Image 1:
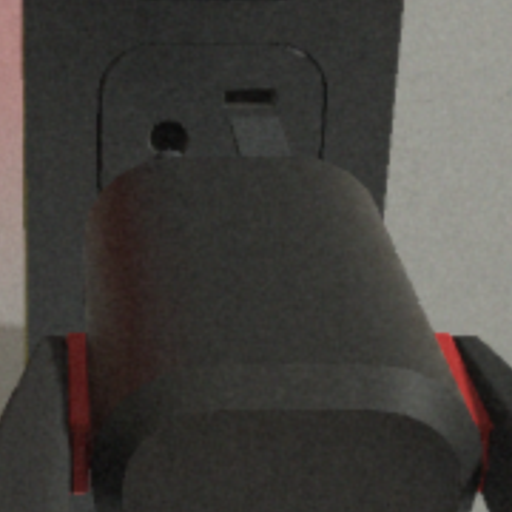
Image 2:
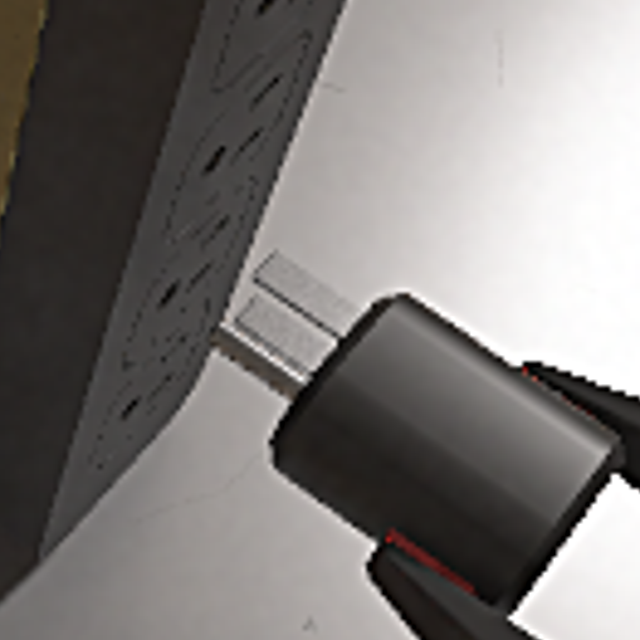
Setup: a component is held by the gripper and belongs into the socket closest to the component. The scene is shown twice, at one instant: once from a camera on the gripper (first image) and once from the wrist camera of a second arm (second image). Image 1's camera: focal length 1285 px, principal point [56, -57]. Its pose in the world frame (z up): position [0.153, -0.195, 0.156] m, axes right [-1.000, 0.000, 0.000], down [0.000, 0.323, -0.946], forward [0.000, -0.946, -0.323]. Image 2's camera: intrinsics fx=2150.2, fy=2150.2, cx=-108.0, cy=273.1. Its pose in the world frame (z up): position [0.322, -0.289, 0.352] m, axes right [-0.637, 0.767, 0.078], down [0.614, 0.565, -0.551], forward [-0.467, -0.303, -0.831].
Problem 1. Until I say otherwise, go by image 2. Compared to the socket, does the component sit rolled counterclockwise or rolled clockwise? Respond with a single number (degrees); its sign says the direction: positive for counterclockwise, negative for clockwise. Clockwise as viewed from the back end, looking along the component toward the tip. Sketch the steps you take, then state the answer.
Across its tip, its midline runs from [205, 339] to [264, 275]
Matched to the socket, that would run from [205, 339] to [264, 275]
So it's rolled about 0°
So: 0
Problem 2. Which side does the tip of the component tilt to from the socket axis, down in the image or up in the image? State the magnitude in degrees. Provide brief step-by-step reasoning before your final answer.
Tip at [235, 307]
50 mm back along its center line: [506, 496]
If it were straight, that would be at [506, 496]
The difference has a component of 0.0 px up in the image
At about 6.67 px/mm, that's 0.0 / 6.67 = 0.0 mm
Its back end leans asin(0.0 / 50) = 0° that way
So: 0°
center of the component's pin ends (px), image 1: [212, 164]
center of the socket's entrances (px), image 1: [210, 139]
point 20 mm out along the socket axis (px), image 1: [228, 213]
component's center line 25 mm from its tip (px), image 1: [237, 269]
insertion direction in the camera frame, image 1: [0.00, -0.32, 0.95]
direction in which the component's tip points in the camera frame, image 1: [0.00, -0.32, 0.95]
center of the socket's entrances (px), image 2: [189, 274]
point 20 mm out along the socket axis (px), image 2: [292, 346]
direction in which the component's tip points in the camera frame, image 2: [-0.77, -0.57, 0.30]
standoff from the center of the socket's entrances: 9.3 mm
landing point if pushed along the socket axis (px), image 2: [187, 273]
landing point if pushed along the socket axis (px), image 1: [205, 131]
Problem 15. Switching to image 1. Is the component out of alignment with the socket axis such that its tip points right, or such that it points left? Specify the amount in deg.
0°
